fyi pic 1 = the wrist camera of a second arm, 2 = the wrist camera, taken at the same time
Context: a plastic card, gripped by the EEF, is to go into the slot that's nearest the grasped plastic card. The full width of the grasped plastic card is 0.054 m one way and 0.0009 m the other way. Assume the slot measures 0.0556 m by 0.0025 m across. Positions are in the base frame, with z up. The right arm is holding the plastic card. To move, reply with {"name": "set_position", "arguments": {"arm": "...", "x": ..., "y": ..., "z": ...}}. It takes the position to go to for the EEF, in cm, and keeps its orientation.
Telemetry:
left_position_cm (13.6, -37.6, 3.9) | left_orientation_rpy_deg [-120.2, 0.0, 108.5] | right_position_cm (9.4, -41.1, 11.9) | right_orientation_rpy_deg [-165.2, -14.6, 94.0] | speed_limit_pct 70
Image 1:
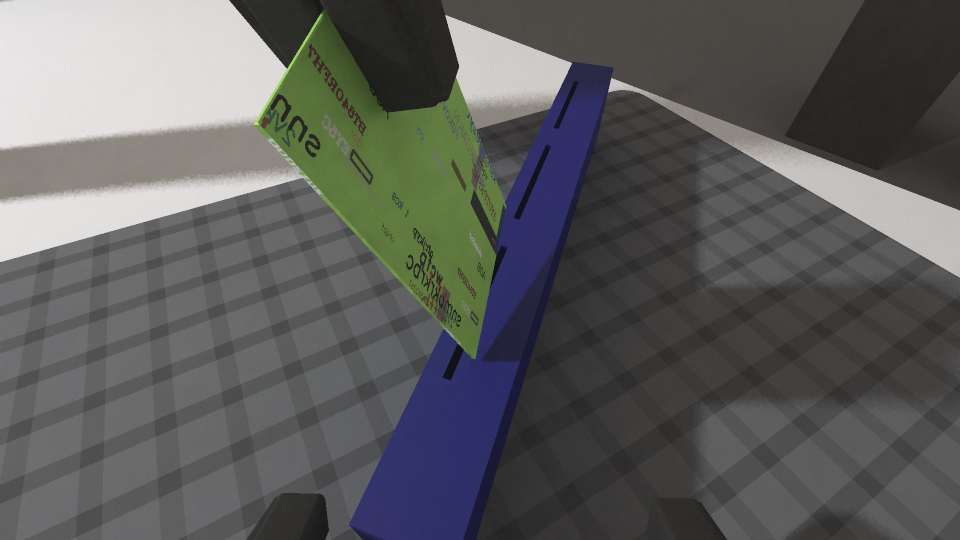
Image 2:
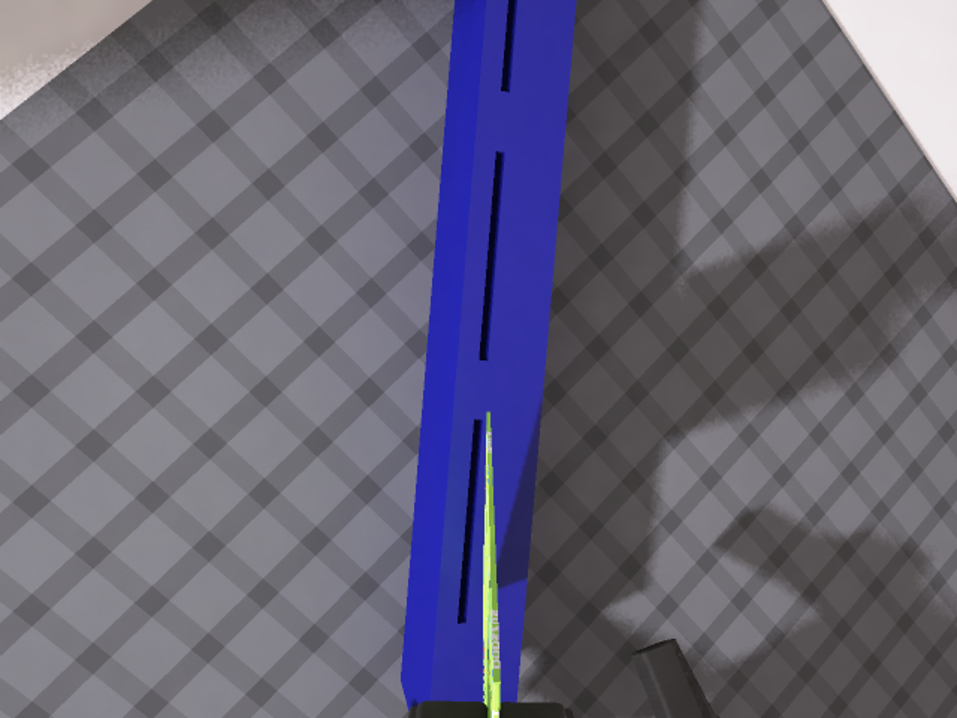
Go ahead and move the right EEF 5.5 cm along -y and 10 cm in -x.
{"name": "set_position", "arguments": {"arm": "right", "x": -0.6, "y": -46.6, "z": 11.9}}

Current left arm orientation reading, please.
[-120.2, 0.0, 108.5]
